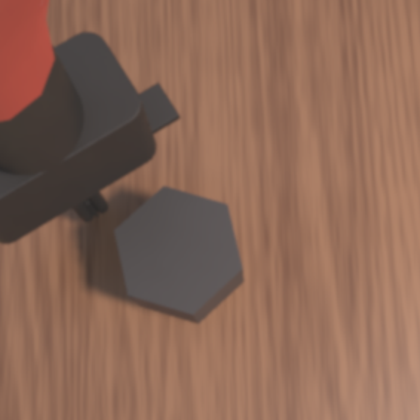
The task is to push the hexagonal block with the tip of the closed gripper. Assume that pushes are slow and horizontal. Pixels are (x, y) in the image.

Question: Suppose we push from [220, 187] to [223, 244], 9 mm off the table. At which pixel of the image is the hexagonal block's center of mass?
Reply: [181, 257]

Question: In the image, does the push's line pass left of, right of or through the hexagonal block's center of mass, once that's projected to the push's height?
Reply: Right of it

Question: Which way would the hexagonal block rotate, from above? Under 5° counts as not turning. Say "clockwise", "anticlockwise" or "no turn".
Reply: clockwise
